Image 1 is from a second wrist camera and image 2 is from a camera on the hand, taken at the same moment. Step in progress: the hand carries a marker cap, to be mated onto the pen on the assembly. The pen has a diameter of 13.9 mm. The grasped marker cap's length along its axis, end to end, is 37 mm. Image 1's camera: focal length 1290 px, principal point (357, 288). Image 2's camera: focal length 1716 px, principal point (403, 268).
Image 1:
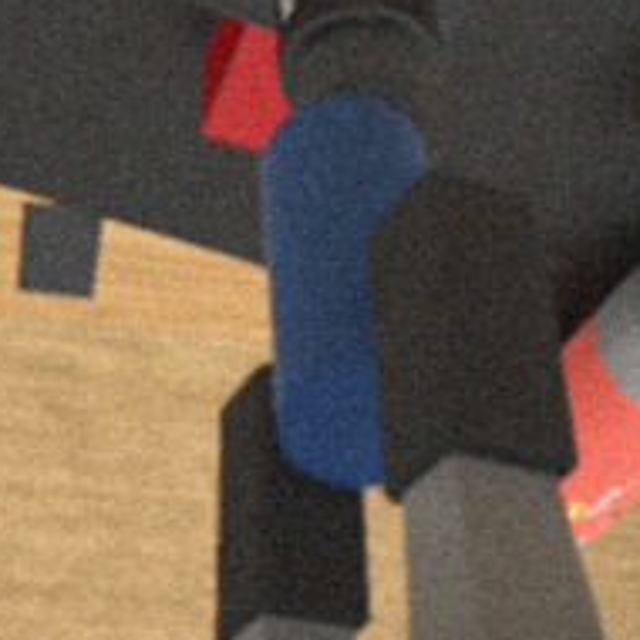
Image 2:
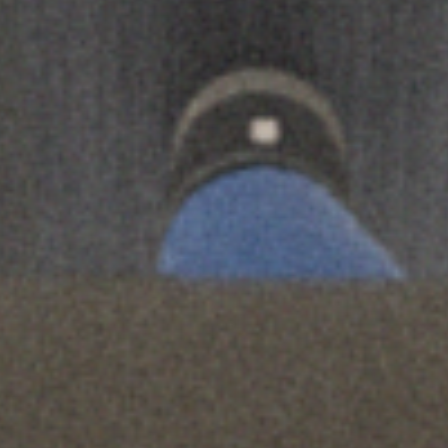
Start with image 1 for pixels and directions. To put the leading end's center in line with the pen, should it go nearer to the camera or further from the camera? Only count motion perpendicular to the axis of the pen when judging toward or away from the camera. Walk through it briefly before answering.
Image 1: leading end at (341, 163), pen at (368, 152)
Image 2: leading end at (260, 266), pen at (259, 292)
Let g be the gap along the axis, d the offset away from image 1's camera, and s the offset to the right in image 1
s ≈ -2.8 mm
In image 1 it looks 0.8 mm out along the axis: 0.68 g + 0.73 d + 0.01 s = 0.8
In image 2 it looks 0.1 mm across the axis (right is positive): -0.83 d + 0.55 s = 0.1
Solving: g = 3.3 mm, d = -2.0 mm
Final answer: Further
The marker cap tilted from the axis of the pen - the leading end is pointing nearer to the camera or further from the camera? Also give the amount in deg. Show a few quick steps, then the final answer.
Leading end at (341, 163)
30 mm back along its center line: (371, 359)
If it were straight, that would be at (360, 397)
The difference has a component of 33.3 px nearer to the camera
At about 6.98 px/mm, that's 33.3 / 6.98 = 4.8 mm
Its back end leans asin(4.8 / 30) = 9° that way, so its leading end points further from the camera
Final answer: Further, 9°
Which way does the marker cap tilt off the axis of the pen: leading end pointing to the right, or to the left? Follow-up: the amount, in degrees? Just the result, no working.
Left, 2°
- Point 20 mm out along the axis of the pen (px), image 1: (382, 295)
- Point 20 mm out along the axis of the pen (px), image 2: (258, 377)
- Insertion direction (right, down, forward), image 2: [-0.08, -0.30, 0.95]
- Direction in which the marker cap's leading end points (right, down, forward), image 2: [-0.24, -0.25, 0.94]
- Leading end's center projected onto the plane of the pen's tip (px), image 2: (260, 254)
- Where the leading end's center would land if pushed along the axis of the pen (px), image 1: (340, 141)
